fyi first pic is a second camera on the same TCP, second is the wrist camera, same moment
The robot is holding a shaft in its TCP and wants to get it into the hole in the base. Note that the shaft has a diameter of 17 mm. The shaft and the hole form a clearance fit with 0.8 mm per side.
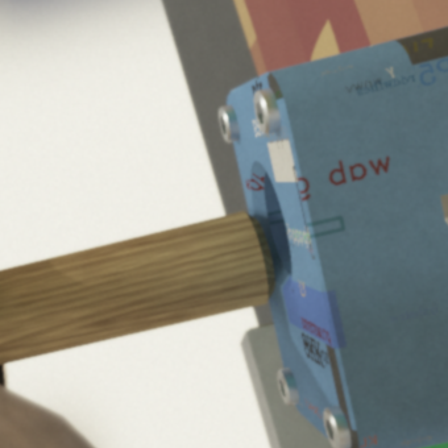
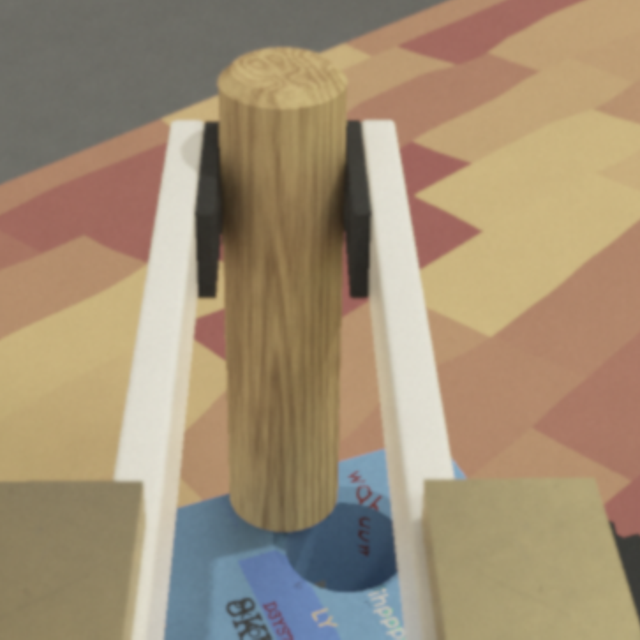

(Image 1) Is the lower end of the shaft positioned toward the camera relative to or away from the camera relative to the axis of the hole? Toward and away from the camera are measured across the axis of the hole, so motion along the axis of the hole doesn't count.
Away
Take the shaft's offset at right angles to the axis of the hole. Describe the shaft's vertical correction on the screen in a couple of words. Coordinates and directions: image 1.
Move it up
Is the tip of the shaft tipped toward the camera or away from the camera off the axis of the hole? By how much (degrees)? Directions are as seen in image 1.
0°
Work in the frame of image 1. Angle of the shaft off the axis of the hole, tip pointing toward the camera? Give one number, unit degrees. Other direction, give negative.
0
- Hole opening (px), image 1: [270, 225]
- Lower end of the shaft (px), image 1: [263, 255]
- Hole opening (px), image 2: [345, 537]
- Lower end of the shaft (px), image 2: [283, 500]
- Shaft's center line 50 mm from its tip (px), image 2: [283, 228]
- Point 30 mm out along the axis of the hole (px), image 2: [349, 378]
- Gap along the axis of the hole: 0 mm
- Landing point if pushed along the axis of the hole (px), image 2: [283, 501]
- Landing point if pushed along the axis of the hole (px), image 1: [264, 255]
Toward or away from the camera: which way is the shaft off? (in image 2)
Away from the camera
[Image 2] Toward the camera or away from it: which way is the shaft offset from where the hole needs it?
Away
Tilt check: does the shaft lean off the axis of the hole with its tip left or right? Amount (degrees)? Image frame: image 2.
0°
